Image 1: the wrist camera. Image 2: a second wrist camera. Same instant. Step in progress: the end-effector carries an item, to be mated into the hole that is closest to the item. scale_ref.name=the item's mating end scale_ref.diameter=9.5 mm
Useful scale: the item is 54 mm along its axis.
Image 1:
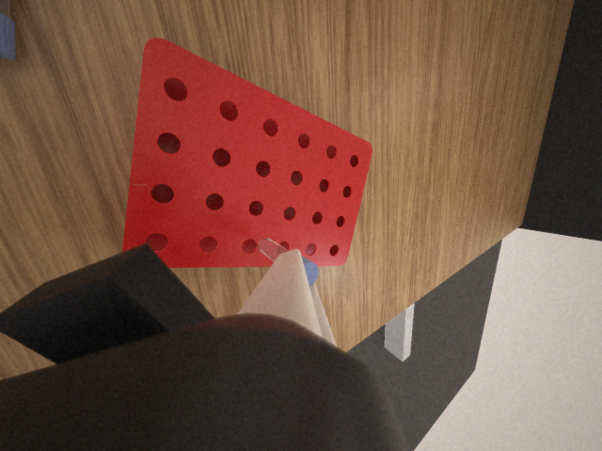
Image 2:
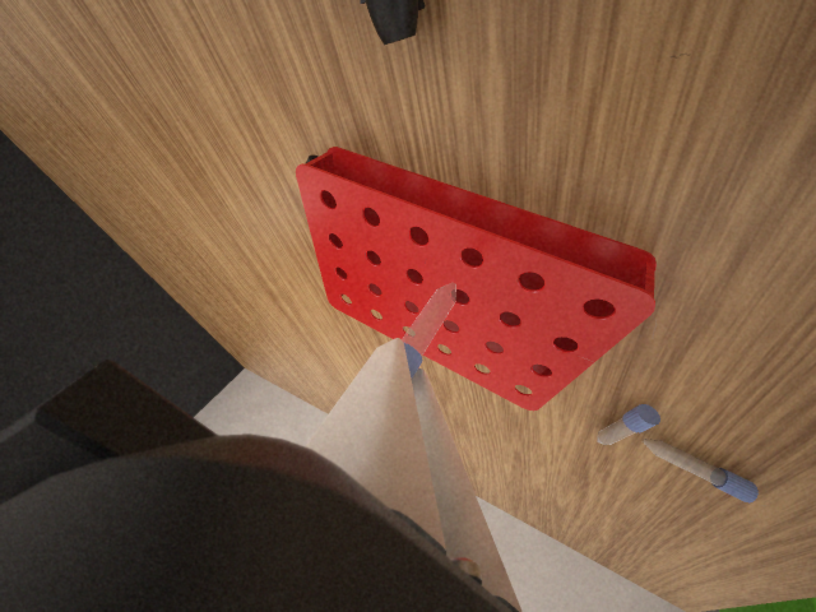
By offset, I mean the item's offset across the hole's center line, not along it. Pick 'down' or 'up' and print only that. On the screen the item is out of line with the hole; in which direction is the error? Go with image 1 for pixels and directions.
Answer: up
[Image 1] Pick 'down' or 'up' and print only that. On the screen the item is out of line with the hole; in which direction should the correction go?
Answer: down
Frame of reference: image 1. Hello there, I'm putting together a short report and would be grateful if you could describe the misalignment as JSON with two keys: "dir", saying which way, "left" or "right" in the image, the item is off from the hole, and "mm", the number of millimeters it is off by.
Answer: {"dir": "right", "mm": 3.3}
